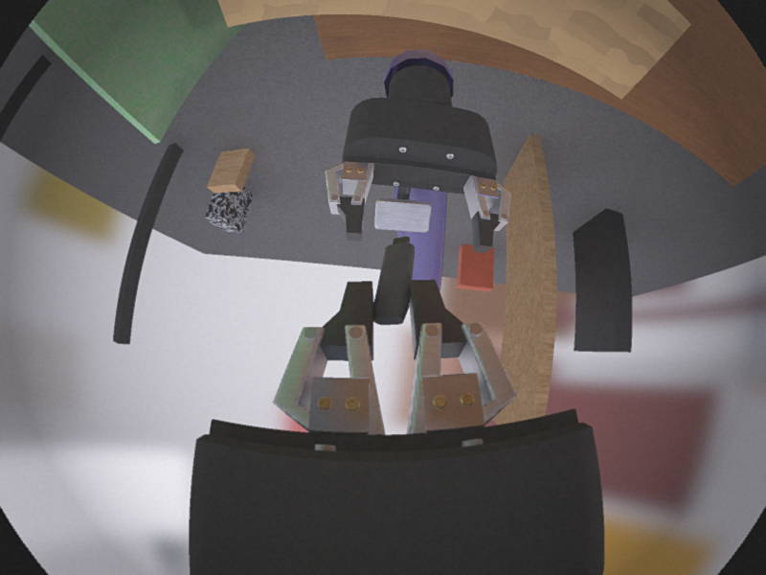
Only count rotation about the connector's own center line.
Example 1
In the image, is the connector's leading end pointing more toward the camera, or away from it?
Away
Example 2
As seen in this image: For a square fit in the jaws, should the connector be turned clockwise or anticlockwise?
Clockwise
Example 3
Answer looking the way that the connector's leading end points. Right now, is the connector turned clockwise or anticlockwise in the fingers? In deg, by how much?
19° anticlockwise
